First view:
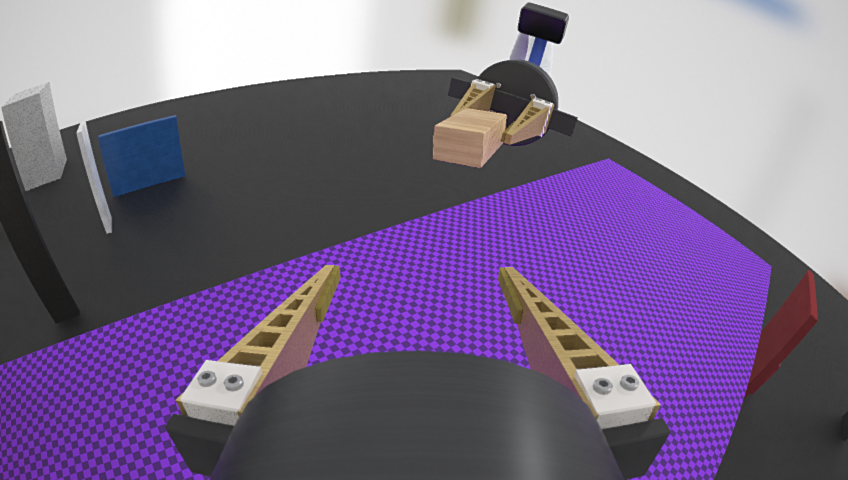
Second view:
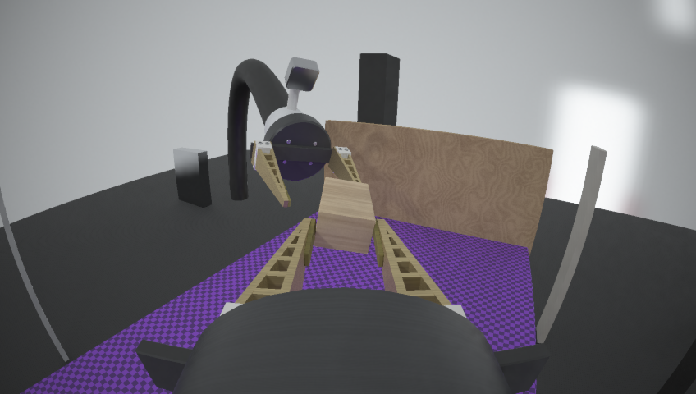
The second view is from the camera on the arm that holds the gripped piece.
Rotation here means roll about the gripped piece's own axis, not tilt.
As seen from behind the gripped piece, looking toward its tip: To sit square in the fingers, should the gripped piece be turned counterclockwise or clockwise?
Counterclockwise

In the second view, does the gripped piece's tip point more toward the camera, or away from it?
Away

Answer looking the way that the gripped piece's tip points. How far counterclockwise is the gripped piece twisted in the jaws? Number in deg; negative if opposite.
-9
